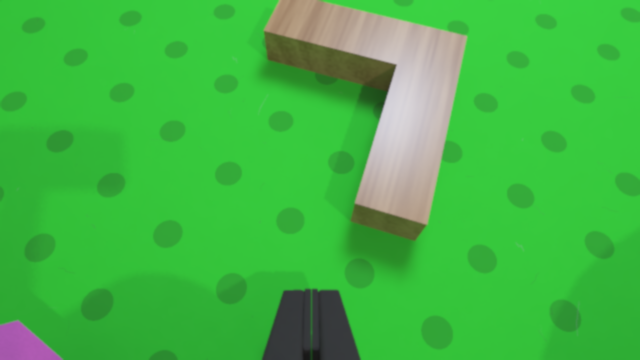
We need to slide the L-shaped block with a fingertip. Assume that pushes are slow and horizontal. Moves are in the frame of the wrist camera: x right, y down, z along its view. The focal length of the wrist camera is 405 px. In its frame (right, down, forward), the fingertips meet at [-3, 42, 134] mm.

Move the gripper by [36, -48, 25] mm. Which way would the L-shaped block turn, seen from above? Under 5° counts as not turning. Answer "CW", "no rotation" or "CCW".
CCW
